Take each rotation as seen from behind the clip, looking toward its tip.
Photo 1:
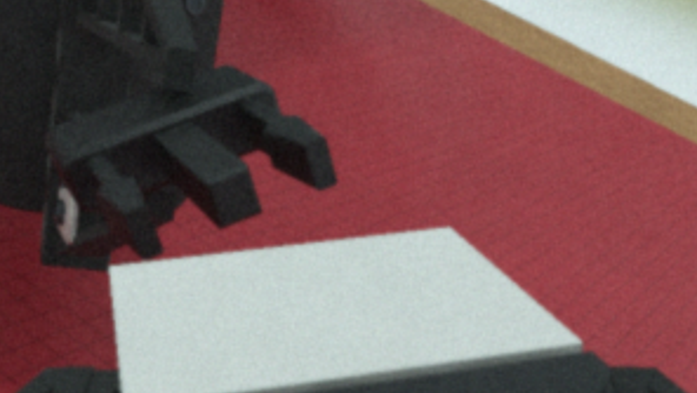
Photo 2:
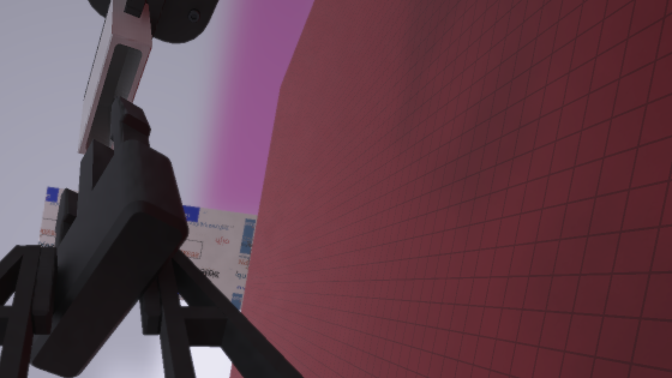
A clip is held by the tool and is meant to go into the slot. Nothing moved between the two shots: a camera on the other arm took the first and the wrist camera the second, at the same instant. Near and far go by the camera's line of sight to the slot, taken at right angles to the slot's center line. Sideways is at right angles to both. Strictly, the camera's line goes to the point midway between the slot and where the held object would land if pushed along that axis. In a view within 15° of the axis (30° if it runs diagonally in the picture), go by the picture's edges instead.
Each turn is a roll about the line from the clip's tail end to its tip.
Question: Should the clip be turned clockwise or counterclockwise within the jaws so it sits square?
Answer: counterclockwise
